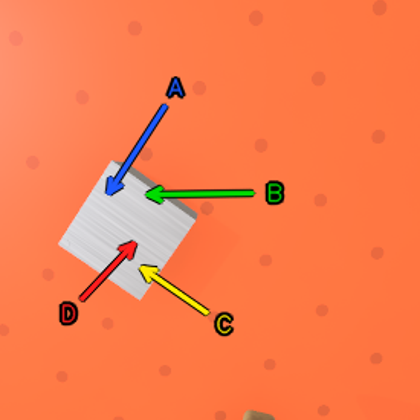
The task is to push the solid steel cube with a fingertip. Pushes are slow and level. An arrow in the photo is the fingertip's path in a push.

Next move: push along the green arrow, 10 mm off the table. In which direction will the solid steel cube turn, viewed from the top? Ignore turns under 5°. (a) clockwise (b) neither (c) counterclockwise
c
